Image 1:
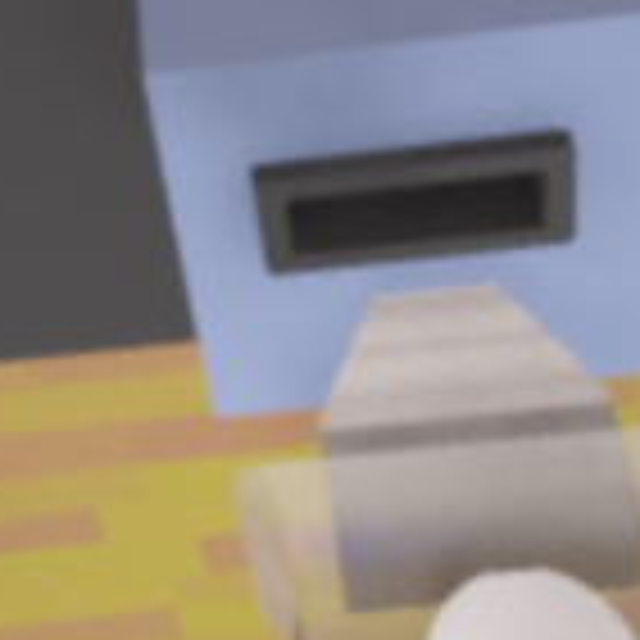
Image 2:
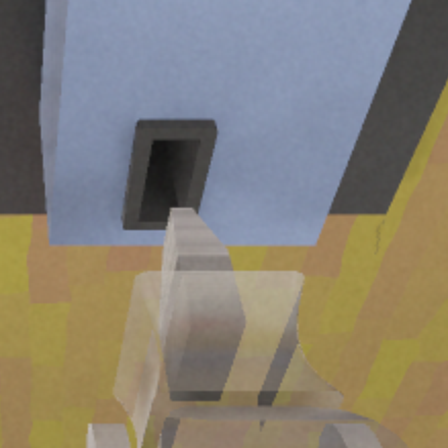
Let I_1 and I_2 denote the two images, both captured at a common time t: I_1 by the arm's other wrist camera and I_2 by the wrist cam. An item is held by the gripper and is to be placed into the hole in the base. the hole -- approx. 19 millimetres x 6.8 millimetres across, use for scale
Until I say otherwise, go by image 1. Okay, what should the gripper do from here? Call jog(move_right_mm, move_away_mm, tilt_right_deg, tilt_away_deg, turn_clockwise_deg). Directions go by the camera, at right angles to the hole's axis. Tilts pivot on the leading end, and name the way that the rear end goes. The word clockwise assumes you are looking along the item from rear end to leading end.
jog(0.0, 0.0, 0, 0, 0)
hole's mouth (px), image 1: (416, 214)
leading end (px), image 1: (435, 302)
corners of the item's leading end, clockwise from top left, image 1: (374, 296), (495, 283), (496, 307), (377, 320)
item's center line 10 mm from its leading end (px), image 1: (463, 430)
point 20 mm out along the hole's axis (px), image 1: (470, 462)
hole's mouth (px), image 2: (168, 182)
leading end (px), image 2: (177, 226)
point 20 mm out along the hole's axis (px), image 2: (194, 307)
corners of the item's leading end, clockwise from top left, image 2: (171, 207), (192, 207), (183, 244), (163, 244)
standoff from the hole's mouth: 7.7 mm
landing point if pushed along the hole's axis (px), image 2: (168, 182)
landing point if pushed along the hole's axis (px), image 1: (416, 214)

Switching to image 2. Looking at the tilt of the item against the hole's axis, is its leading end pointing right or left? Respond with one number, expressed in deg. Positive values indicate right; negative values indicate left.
0
